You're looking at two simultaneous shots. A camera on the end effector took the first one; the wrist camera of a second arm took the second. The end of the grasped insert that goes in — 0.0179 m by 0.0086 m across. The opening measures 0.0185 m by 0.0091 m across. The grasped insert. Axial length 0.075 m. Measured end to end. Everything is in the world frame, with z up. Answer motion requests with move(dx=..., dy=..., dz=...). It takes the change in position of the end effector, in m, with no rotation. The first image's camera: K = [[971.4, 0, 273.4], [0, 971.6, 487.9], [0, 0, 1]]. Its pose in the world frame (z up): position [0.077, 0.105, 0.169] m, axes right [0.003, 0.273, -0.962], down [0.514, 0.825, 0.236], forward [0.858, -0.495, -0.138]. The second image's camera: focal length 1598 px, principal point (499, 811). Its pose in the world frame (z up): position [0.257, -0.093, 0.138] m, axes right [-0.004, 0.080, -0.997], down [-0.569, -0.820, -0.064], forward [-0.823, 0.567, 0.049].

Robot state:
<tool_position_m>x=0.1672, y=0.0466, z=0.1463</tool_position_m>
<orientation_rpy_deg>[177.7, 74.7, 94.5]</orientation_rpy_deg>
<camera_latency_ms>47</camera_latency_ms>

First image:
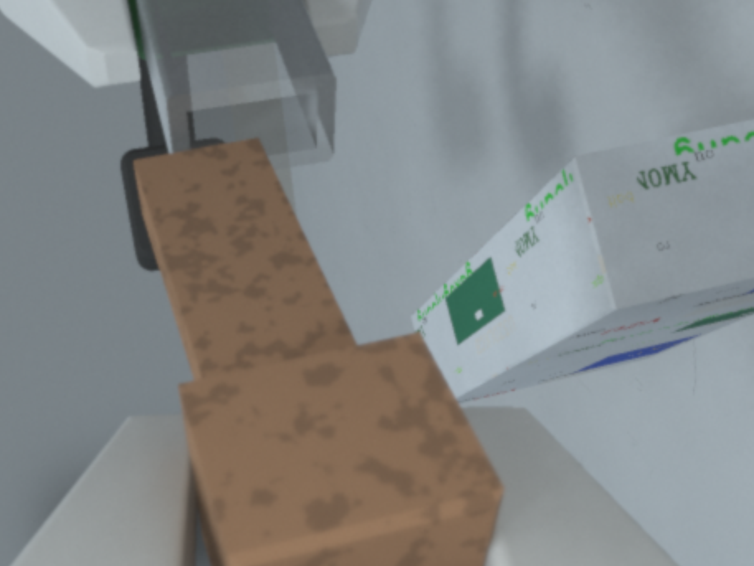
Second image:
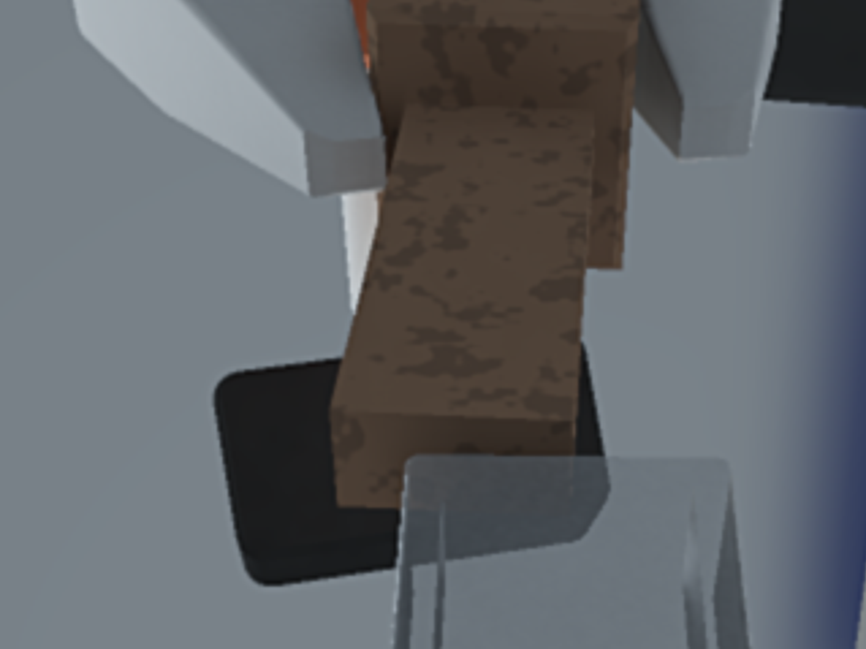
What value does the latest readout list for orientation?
[177.7, 74.7, 94.5]
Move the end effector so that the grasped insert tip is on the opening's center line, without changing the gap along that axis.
move(dx=-0.0041, dy=0.0003, dz=-0.0086)
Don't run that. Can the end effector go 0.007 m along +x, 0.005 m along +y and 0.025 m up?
move(dx=0.0070, dy=0.0050, dz=0.0250)
